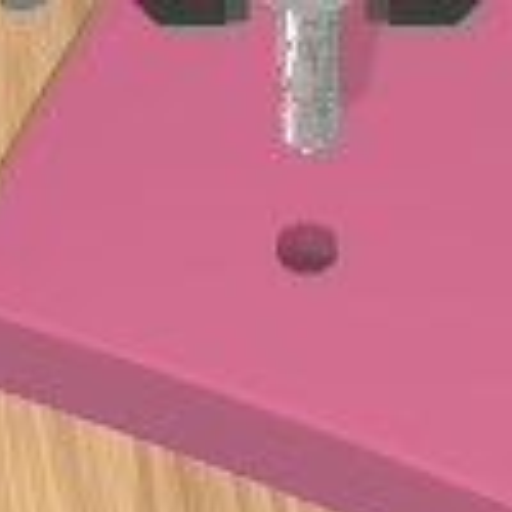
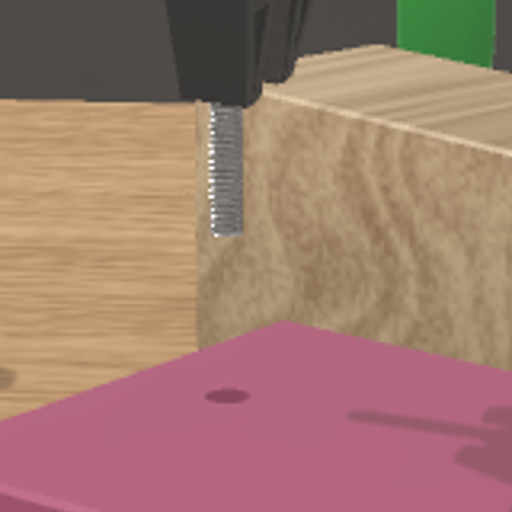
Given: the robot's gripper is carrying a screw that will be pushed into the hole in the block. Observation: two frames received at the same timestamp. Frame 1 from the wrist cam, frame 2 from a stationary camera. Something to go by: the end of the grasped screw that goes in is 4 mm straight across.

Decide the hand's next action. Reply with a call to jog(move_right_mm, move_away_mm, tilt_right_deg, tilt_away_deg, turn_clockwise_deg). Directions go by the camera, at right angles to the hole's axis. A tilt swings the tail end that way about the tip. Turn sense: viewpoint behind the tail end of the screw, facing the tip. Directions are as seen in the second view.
jog(0.1, 0.0, 0, 0, 0)
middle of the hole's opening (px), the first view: [307, 247]
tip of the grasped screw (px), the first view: [307, 130]
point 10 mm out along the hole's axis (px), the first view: [307, 191]
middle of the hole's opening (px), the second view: [228, 396]
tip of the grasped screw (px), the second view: [226, 233]
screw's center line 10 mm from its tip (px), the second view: [226, 148]
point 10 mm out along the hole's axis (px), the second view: [227, 313]
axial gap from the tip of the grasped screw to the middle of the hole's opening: 19.6 mm
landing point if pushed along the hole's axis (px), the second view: [227, 396]
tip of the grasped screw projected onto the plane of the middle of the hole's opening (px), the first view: [307, 248]
